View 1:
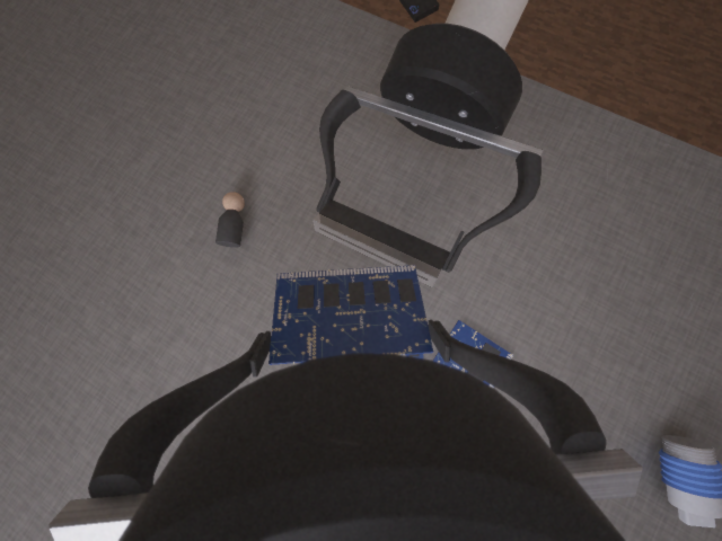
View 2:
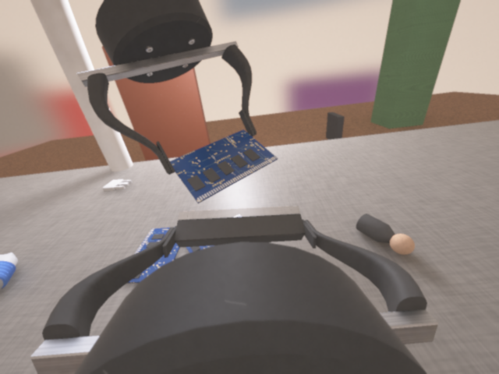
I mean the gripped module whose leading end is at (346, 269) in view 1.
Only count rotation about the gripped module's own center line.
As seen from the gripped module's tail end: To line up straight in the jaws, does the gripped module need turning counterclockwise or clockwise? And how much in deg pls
0.0°
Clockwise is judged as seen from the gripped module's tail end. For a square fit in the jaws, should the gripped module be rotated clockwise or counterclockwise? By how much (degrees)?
0.0°
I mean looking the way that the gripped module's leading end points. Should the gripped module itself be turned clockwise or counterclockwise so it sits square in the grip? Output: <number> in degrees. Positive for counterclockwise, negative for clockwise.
0.0
